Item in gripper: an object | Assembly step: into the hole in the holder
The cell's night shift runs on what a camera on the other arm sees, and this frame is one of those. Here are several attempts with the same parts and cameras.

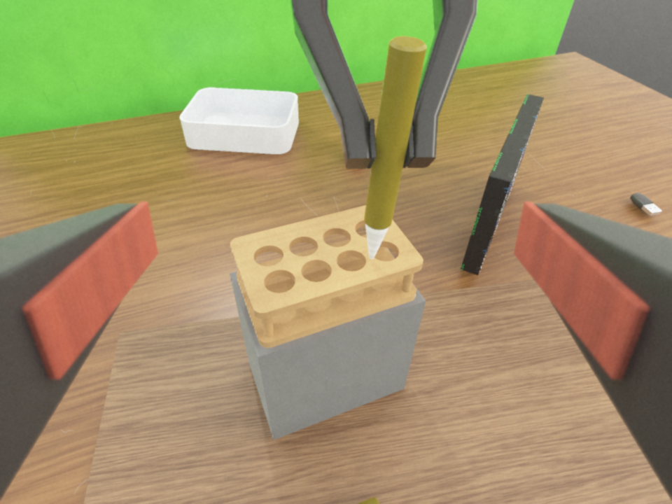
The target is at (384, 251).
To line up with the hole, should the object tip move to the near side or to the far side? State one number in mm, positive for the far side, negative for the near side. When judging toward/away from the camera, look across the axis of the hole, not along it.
8.2
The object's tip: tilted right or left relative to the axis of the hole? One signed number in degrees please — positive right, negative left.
-3
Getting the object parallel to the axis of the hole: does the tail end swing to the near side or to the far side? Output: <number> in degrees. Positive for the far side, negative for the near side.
-1
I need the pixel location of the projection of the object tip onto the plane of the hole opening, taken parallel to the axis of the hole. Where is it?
(371, 260)
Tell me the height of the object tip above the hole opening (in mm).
2.3 mm

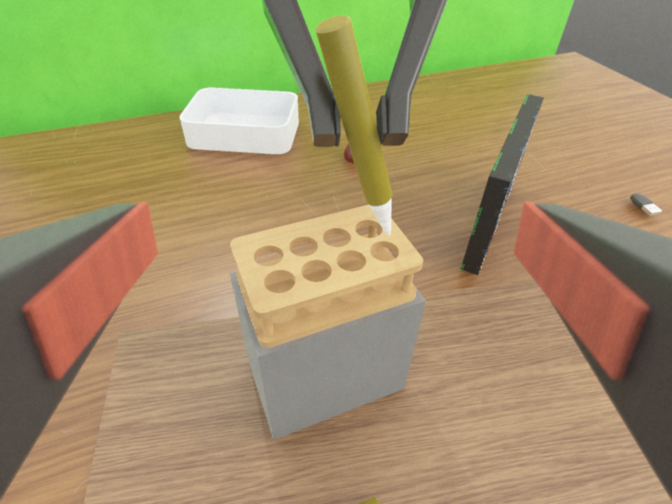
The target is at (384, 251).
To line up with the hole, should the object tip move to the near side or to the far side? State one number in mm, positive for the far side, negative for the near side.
-2.7
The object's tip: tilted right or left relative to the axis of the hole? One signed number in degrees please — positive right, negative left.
16
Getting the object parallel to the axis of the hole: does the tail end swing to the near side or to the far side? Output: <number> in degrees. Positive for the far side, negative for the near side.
3
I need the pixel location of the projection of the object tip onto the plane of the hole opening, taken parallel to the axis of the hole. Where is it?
(386, 247)
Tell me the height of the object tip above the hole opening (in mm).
9.7 mm
